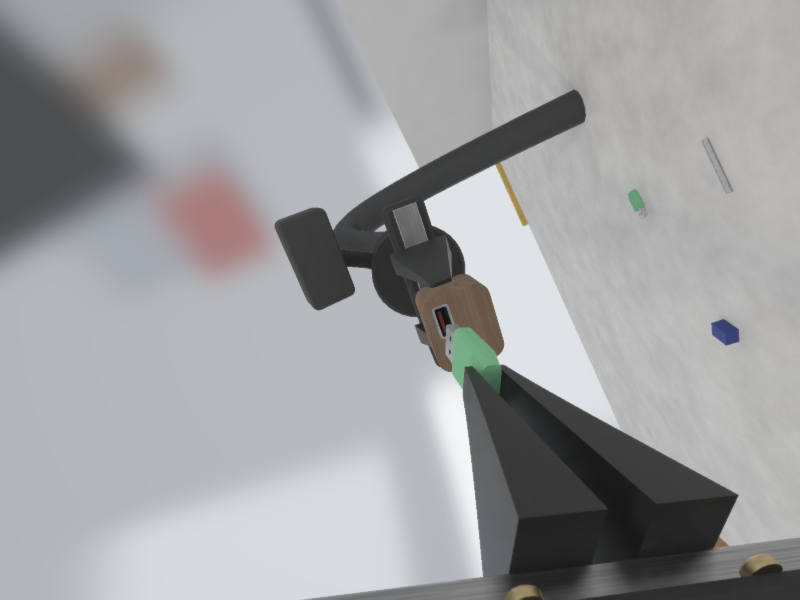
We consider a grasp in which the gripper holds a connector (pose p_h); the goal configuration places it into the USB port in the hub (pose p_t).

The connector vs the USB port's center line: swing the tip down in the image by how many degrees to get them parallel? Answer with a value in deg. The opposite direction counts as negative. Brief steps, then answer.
Tip at (451, 339)
20 mm back along its center line: (470, 362)
If it were straight, that would be at (464, 361)
The difference has a component of 1.7 px down in the image
At about 2.84 px/mm, that's 1.7 / 2.84 = 0.6 mm
Its tail end leans asin(0.6 / 20) = 2° that way, so its tip points up in the image
So: 2
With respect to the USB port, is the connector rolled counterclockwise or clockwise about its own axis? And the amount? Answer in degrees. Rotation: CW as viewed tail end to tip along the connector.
Clockwise, 19°
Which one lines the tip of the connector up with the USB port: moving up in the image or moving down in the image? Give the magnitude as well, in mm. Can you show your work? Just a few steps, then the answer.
Tip at (451, 339), USB port at (444, 321)
Gap along the axis ≈ 15.7 mm
Pushed straight in, it lands at (443, 325)
Its miss has a component of 4.0 px down in the image
Scale that way ≈ 2.27 px/mm
Offset = 4.0 / 2.27 = 1.8 mm
So: Up, 1.8 mm
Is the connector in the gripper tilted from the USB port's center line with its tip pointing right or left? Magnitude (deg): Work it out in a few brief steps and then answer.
Tip at (451, 339)
20 mm back along its center line: (470, 362)
If it were straight, that would be at (464, 361)
The difference has a component of 5.7 px right
At about 3.01 px/mm, that's 5.7 / 3.01 = 1.9 mm
Its tail end leans asin(1.9 / 20) = 5° that way, so its tip points left
So: Left, 5°
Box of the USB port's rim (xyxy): [433, 305, 454, 337]
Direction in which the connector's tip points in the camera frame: [-0.17, -0.27, 0.95]
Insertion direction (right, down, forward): [-0.07, -0.24, 0.97]
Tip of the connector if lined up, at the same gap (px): (452, 334)
